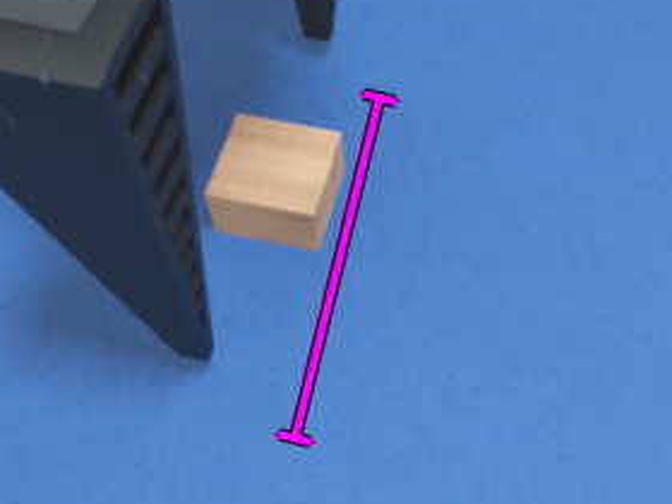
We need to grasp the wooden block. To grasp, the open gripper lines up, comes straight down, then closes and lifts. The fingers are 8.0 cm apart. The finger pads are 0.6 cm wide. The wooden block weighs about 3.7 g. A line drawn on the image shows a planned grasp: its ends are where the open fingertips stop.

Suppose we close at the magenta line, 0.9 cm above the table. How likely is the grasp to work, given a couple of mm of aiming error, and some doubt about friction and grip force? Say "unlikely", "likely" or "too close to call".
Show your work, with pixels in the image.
Open fingertips: (295, 438) and (379, 97)
Way in: clear.
Between the pads: nothing. They close 0.2 cm to the side of it.
Answer: unlikely
